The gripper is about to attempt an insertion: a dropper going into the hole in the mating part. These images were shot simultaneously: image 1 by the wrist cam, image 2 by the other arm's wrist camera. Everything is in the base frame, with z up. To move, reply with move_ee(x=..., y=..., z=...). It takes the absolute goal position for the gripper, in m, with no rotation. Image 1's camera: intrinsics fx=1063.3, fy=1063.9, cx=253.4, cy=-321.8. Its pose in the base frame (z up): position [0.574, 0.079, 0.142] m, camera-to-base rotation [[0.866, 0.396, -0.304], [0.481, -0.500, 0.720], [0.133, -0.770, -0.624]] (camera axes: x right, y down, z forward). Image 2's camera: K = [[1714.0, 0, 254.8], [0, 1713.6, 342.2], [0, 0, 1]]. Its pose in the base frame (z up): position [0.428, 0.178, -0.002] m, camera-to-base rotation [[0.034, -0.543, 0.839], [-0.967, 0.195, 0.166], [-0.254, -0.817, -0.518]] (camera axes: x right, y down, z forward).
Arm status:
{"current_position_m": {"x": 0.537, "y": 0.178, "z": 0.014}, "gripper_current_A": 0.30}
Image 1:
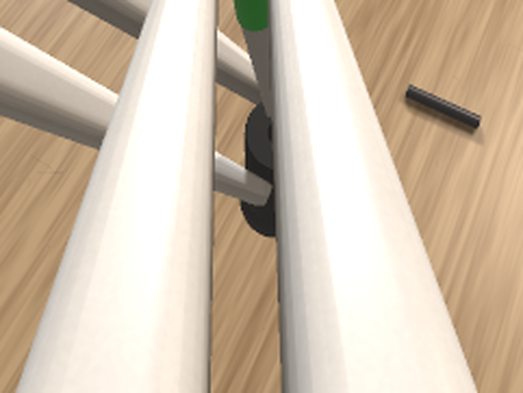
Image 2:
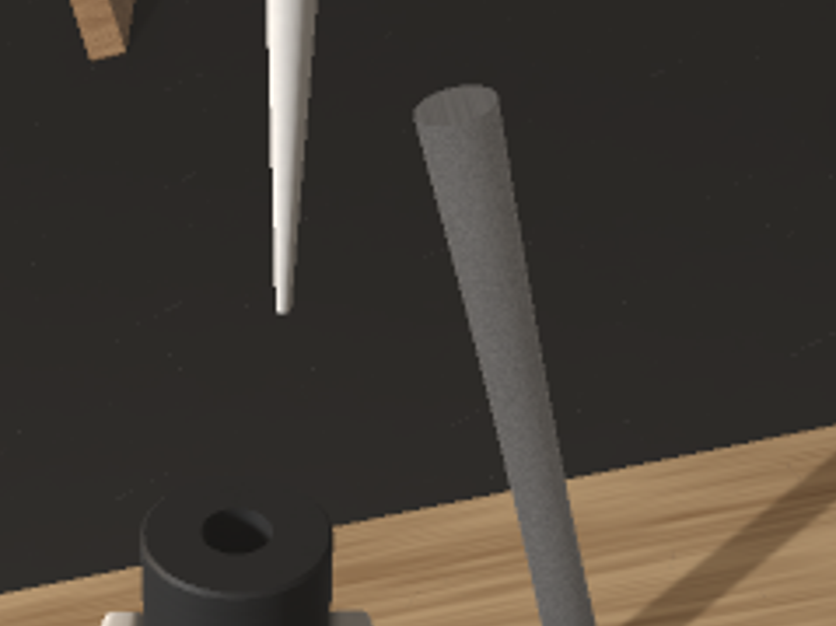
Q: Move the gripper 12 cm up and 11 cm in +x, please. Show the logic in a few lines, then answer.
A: Now at {"x": 0.537, "y": 0.178, "z": 0.014}
Move by {"x": 0.110, "y": 0.000, "z": 0.120}
x: 0.537 + 0.110 = 0.647
y: 0.178 + 0.000 = 0.178
z: 0.014 + 0.120 = 0.134
Answer: move_ee(x=0.647, y=0.178, z=0.134)
